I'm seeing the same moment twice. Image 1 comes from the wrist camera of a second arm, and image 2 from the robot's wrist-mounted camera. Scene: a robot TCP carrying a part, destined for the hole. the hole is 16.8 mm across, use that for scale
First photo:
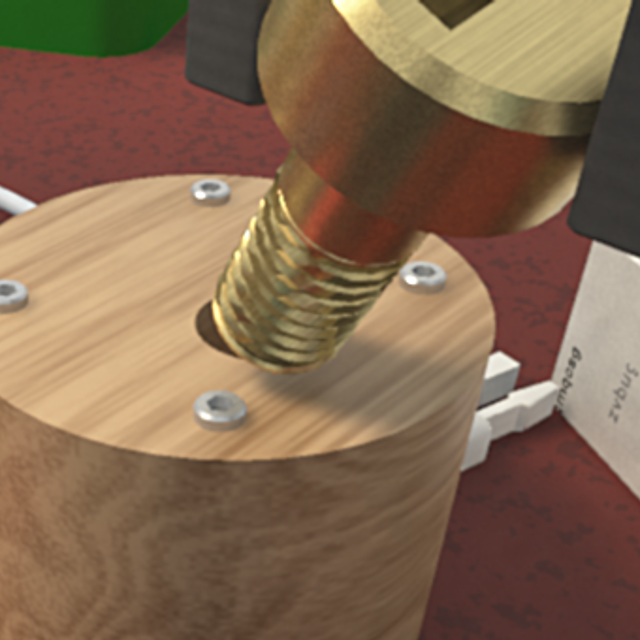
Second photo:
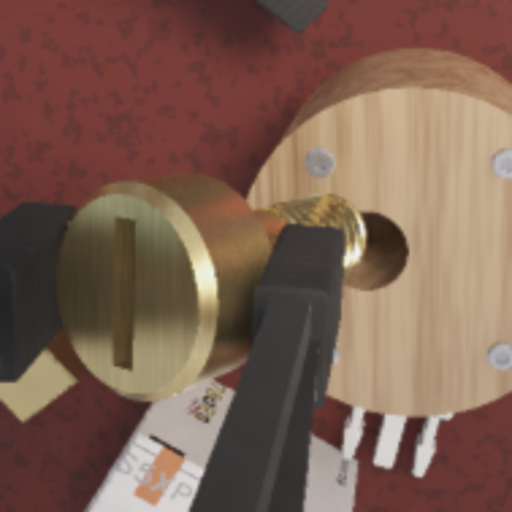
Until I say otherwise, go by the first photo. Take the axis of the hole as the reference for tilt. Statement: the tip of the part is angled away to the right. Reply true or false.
false
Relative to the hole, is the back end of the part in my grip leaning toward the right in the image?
Yes
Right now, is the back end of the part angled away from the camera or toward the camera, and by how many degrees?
Toward the camera, 24 degrees
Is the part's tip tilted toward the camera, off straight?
No.
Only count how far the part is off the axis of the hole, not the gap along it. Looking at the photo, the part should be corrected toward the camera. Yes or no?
No
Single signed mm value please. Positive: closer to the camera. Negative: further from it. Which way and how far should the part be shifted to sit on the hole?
-8.2
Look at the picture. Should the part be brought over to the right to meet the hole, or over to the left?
left
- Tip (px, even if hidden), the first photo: (276, 316)
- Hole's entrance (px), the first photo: (262, 324)
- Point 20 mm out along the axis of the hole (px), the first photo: (278, 170)
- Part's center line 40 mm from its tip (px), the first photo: (444, 63)
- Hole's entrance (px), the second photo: (365, 251)
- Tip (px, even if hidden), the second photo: (332, 234)
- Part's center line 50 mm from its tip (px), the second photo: (129, 292)
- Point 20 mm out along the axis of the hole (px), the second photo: (358, 295)
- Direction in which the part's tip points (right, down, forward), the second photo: [0.50, -0.03, 0.87]
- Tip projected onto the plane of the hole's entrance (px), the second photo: (335, 223)
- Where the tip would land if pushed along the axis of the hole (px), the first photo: (271, 362)
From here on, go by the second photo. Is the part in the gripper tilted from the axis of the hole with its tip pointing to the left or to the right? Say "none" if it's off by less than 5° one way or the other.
Right
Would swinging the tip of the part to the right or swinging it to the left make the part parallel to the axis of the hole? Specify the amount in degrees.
Left, 29°
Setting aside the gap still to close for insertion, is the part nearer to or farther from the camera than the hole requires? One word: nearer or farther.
nearer
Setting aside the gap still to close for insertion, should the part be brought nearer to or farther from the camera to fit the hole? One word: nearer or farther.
farther
